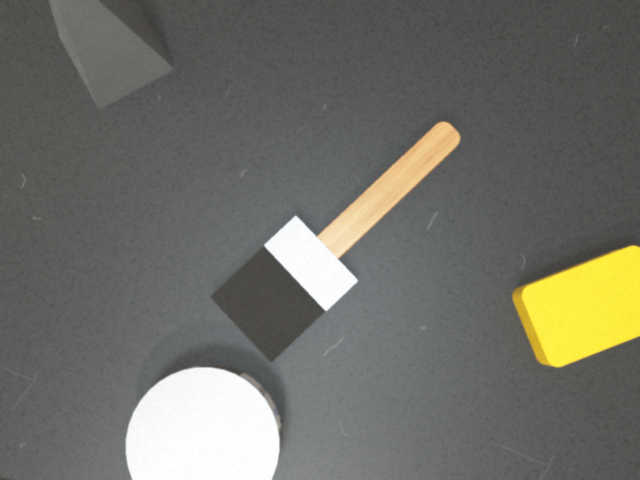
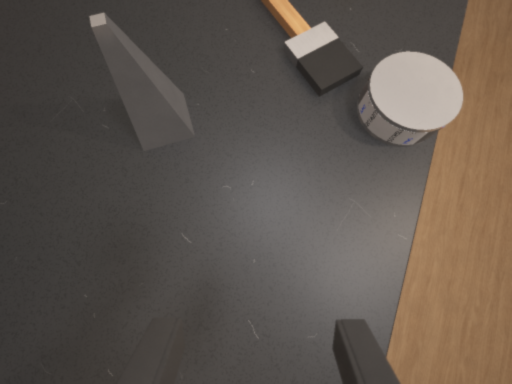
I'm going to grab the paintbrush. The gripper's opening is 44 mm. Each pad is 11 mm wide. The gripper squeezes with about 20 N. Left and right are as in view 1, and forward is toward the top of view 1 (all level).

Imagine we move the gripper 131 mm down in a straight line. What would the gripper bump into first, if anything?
Nothing
